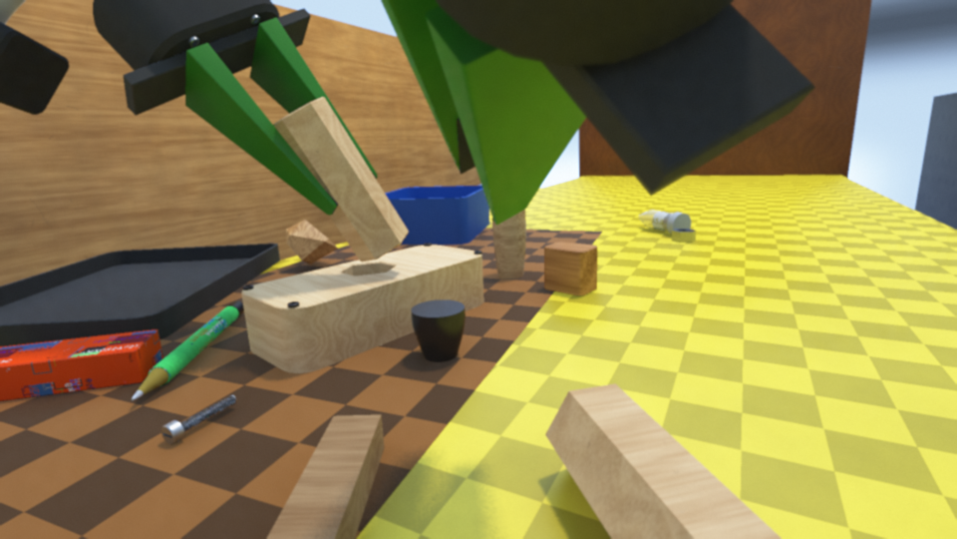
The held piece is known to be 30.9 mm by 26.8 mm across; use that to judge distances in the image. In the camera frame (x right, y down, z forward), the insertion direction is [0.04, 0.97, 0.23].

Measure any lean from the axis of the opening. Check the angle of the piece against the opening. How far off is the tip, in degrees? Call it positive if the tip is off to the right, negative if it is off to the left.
+27°
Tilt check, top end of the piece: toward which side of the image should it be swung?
Right
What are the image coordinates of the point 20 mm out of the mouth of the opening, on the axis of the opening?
(364, 234)
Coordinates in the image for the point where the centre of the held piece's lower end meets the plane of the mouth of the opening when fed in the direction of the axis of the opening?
(387, 273)
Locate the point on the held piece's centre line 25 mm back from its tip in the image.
(360, 208)
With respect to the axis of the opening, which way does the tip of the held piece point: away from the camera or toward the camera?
Away
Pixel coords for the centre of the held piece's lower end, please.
(385, 247)
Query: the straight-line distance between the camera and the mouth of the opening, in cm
29.5 cm
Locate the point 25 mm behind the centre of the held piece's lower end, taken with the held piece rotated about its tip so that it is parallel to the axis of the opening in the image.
(381, 201)
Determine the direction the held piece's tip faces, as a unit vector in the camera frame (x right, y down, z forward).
[0.47, 0.81, 0.35]
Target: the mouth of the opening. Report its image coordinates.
(368, 268)
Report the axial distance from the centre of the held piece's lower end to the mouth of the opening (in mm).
14.9
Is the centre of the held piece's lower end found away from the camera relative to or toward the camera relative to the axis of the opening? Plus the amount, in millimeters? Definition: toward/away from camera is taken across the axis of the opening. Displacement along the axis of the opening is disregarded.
Unclear from this view: probably between 25.0 mm toward and 14.0 mm toward. I'd look again from closer, or from another side.
